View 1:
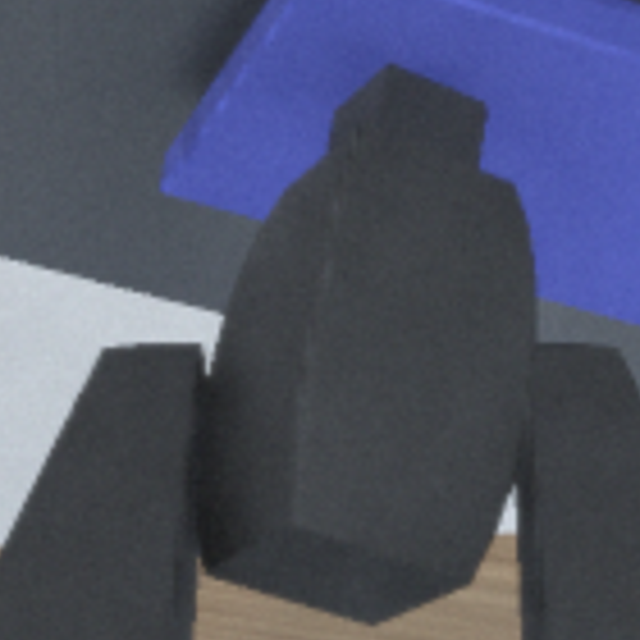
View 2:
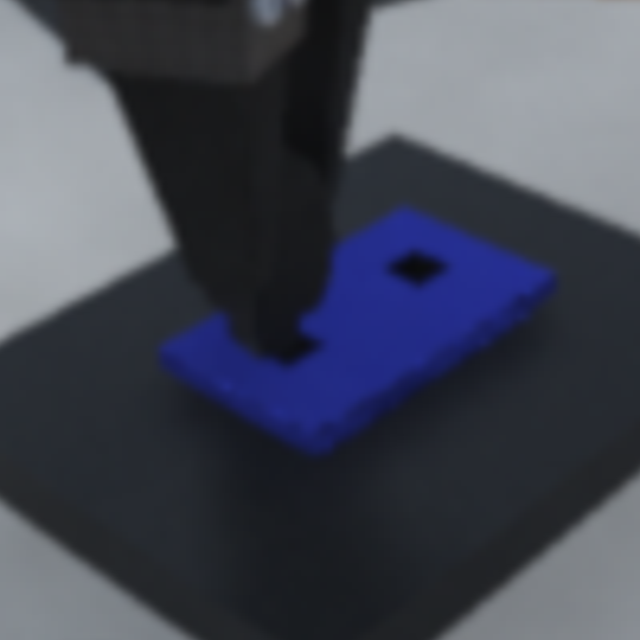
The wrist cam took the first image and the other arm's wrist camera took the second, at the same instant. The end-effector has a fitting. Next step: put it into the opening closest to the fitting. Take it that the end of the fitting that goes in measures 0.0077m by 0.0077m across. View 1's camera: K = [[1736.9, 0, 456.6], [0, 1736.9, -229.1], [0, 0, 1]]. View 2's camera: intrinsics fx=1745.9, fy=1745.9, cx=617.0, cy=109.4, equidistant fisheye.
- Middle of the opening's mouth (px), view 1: [413, 125]
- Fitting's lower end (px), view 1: [410, 104]
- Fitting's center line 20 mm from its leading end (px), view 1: [364, 391]
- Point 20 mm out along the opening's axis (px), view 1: [395, 402]
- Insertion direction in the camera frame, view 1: [0.04, -0.71, 0.71]
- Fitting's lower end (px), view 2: [264, 339]
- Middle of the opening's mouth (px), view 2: [287, 346]
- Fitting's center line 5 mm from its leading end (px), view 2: [263, 312]
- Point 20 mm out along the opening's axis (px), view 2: [280, 228]
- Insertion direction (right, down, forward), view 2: [-0.05, 0.89, 0.45]
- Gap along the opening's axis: 0.6 mm
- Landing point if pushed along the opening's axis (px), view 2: [264, 342]
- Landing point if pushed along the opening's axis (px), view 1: [411, 96]
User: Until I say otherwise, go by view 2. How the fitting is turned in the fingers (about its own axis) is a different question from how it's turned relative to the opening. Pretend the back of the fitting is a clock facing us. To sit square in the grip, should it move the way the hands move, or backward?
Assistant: It should move backward, 27°.
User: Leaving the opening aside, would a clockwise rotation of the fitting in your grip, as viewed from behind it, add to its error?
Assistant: Yes
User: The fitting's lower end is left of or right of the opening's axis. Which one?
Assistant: Left
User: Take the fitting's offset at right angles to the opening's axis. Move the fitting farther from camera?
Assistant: No
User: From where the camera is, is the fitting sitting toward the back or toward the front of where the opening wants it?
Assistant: back
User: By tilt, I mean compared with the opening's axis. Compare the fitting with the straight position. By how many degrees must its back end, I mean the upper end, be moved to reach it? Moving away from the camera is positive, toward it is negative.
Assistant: +6°
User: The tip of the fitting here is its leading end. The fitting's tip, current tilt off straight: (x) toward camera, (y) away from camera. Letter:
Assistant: y
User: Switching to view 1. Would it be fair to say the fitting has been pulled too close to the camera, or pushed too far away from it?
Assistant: pulled
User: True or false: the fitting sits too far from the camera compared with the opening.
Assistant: False
